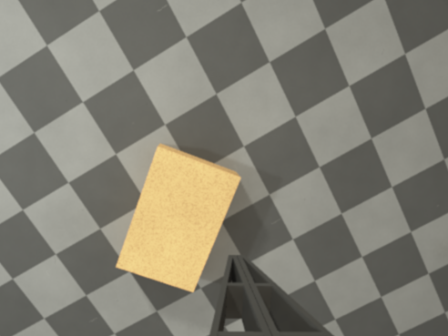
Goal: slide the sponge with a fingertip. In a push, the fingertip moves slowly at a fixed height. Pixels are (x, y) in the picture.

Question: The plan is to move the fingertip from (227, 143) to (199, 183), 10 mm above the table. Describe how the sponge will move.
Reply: It slides along with almost no turn.
